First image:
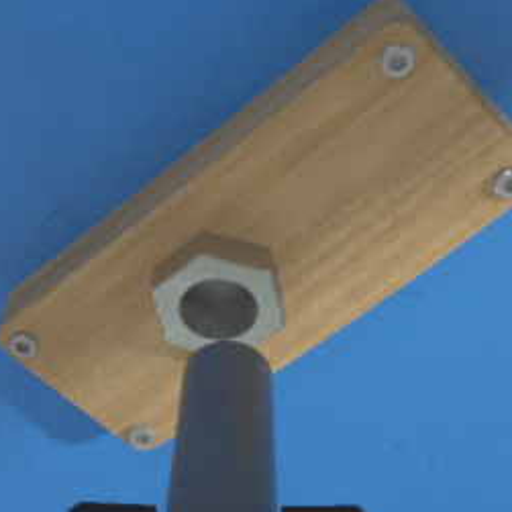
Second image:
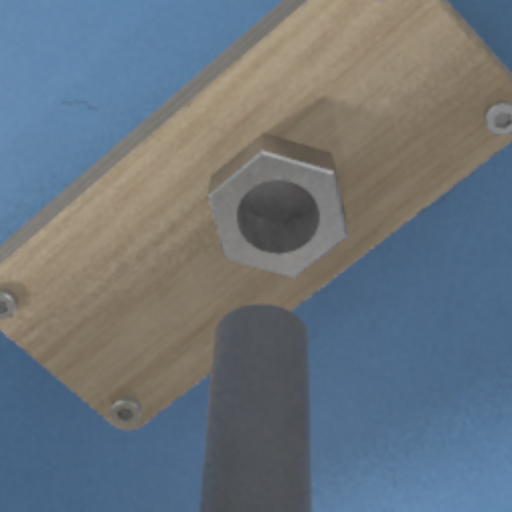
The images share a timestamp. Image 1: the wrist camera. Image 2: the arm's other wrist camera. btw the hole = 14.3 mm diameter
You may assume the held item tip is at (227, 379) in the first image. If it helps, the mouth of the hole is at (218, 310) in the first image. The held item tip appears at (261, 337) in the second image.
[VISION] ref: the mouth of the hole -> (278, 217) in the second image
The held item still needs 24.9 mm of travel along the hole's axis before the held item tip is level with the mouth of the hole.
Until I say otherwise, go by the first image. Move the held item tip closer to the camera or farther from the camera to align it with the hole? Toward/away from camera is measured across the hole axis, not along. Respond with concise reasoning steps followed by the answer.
The first image: tip at (227, 379), hole at (218, 310)
The second image: tip at (261, 337), hole at (278, 217)
Let g be the gap along the axis, d the offset away from the first image's camera, and s the offset to the right in the first image
s ≈ 2.0 mm
In the first image it looks 10.9 mm out along the axis: 0.62 g + 0.78 d - 0.01 s = 10.9
In the second image it looks 17.5 mm out along the axis: 0.5 g - 0.87 d - 0.02 s = 17.5
Solving: g = 24.9 mm, d = -5.8 mm
Answer: farther
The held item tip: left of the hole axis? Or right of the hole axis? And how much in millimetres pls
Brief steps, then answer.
Tip at (227, 379), hole at (218, 310)
Gap along the axis ≈ 24.9 mm
Pushed straight in, it lands at (230, 284)
Its miss has a component of 11.3 px right
Scale that way ≈ 5.64 px/mm
Offset = 11.3 / 5.64 = 2.0 mm
Answer: 2.0 mm right
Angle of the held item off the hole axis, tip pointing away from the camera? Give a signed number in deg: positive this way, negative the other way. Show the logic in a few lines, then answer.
If it were straight, the held item would be seen about 43° from end-on
It's seen about 31° from end-on
Its tail end leans 43 - 31 = 12° closer to the camera, so its tip points farther from the camera
Answer: +12
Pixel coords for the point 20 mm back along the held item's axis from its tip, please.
(224, 450)
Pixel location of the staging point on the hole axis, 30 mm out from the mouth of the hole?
(212, 427)
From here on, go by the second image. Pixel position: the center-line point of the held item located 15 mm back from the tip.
(258, 426)
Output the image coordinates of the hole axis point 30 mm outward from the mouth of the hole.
(276, 325)
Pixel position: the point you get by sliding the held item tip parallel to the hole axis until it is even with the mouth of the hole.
(265, 247)
